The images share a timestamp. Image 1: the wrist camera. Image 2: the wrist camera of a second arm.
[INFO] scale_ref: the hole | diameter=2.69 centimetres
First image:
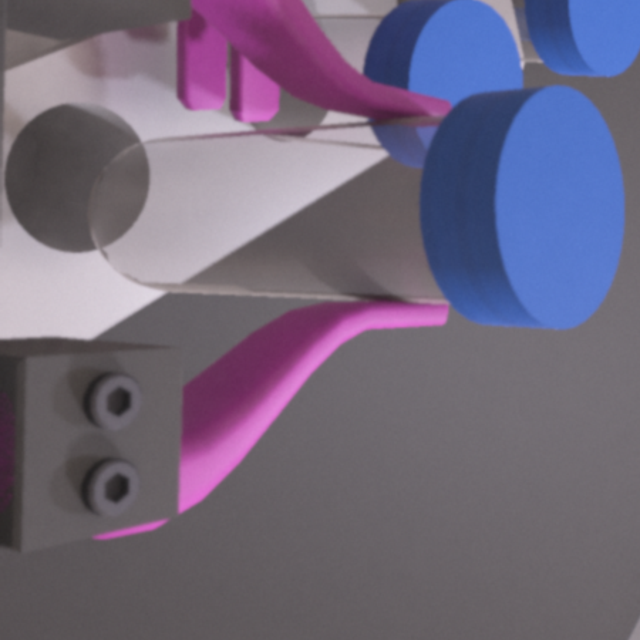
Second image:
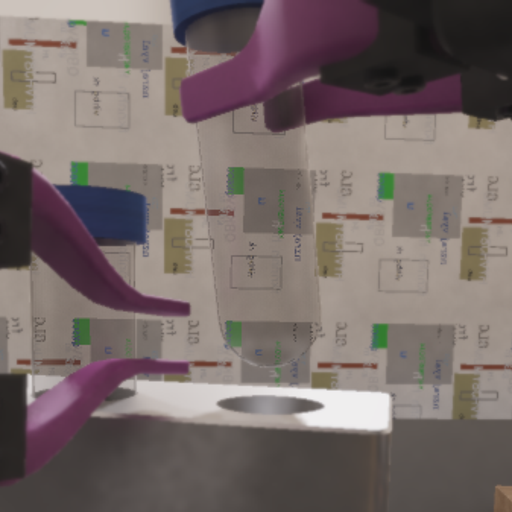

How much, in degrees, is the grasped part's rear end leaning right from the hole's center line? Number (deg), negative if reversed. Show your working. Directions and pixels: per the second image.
Tip at [274, 365]
50 mm back along its center line: [254, 162]
If it were straight, that would be at [279, 163]
The difference has a component of 24.6 px left
At about 4.11 px/mm, that's 24.6 / 4.11 = 6.0 mm
Its rear end leans asin(6.0 / 50) = 7° that way, so its tip points right
Final answer: -7
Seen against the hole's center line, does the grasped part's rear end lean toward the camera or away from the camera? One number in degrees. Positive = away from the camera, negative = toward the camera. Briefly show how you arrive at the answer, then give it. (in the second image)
If it were straight, the grasped part would be seen about 83° from end-on
It's seen about 80° from end-on
Its rear end leans 83 - 80 = 3° toward the camera, so its tip points away from the camera
Final answer: -3
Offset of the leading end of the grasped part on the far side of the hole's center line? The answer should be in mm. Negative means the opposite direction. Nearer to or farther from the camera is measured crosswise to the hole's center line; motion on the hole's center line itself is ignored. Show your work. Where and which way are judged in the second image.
The second image: tip at [274, 365], hole at [270, 404]
The first image: tip at [126, 215], hole at [81, 178]
Let g be the gap along the axis, d the offset away from the second image's camera, and s the offset to the right in the second image
s ≈ 0.8 mm
In the second image it looks 9.8 mm out along the axis: 0.98 g + 0.18 d = 9.8
In the first image it looks 5.2 mm across the axis (down is positive): 0.71 d + 0.71 s = 5.2
Solving: g = 8.8 mm, d = 6.5 mm
Final answer: +6.5
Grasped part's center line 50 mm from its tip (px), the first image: [333, 211]
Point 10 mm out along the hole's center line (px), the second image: [271, 363]
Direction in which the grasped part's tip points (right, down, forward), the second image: [0.10, 0.98, 0.17]
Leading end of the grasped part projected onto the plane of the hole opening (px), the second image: [273, 399]
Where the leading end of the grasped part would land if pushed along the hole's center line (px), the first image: [98, 210]
